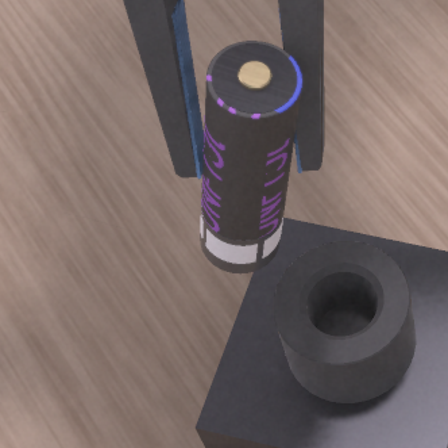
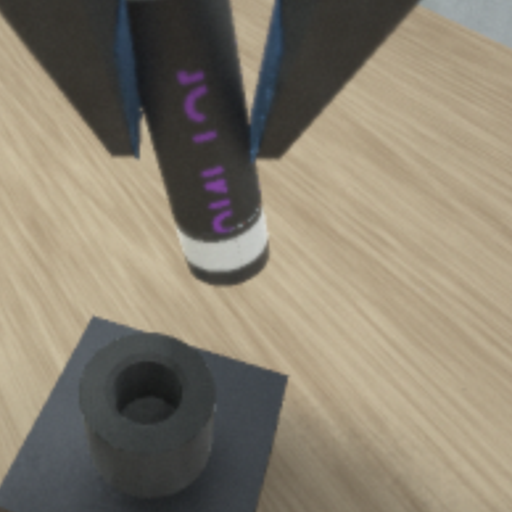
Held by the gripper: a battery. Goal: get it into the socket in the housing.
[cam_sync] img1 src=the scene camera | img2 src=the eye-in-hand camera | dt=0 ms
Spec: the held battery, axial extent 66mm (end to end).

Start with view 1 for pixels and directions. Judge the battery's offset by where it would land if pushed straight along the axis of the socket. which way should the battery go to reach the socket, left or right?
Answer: right
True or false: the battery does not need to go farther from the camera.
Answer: False
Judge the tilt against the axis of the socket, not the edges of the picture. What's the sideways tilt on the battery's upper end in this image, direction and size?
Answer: Right, 11°
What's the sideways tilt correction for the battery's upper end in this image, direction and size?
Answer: Left, 11°
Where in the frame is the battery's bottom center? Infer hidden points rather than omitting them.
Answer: [240, 239]
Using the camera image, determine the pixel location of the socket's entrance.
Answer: [341, 300]
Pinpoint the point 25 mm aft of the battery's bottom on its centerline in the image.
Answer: [245, 183]
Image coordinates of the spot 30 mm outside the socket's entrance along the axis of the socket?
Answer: [328, 245]
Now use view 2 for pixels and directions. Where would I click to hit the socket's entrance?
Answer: [146, 388]
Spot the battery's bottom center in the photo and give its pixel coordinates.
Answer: [227, 255]
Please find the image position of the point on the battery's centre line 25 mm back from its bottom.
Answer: [208, 168]
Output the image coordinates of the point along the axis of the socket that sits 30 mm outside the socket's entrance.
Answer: [142, 319]
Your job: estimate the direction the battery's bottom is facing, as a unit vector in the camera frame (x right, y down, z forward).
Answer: [0.25, 0.73, 0.64]
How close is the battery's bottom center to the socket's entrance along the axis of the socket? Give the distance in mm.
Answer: 46 mm
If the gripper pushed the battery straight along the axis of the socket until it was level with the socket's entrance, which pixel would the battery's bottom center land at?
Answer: [217, 372]
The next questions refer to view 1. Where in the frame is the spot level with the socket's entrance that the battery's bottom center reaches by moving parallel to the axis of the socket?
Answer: [269, 325]
